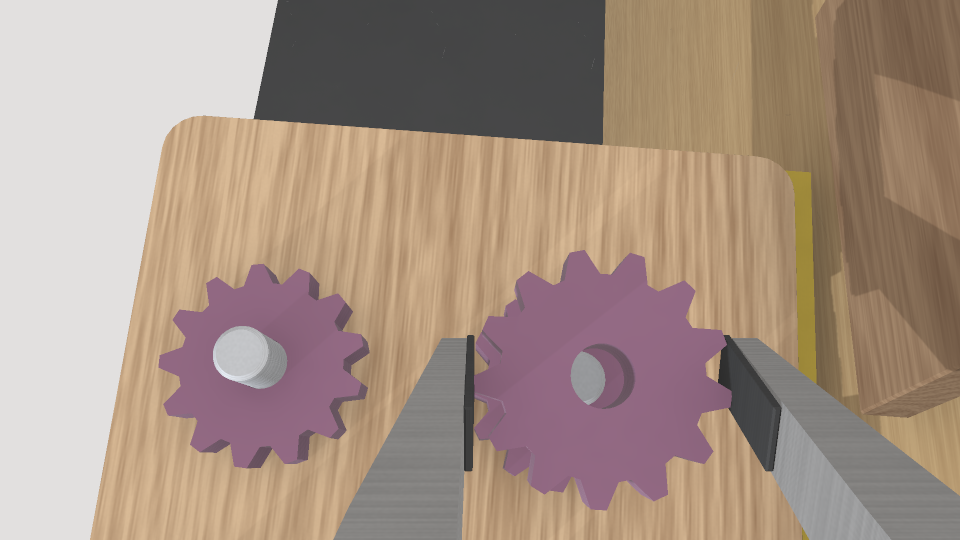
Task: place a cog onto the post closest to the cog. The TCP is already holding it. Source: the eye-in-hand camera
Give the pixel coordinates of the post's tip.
(578,378)
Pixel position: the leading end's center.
(594,378)
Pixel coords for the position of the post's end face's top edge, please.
(577,354)
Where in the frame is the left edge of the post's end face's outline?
(554,378)
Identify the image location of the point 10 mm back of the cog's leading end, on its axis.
(600,376)
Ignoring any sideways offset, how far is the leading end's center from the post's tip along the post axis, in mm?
Can't tell exactly from nearly end-on: roughly 0 to 16 mm. A side view would help.
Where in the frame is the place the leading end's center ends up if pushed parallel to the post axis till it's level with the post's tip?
(587,382)
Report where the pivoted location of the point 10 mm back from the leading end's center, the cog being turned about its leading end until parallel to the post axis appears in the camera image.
(601,373)
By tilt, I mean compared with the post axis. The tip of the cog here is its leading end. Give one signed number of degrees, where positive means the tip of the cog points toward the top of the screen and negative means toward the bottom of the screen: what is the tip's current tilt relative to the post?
4
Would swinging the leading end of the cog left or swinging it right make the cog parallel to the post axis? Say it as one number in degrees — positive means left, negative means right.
1
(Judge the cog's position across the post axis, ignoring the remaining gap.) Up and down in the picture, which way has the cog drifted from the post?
Down
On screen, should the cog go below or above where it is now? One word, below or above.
above
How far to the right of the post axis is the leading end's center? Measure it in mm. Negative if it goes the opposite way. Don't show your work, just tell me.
2.2
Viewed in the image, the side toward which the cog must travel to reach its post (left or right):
Left
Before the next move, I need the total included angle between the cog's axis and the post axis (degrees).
4
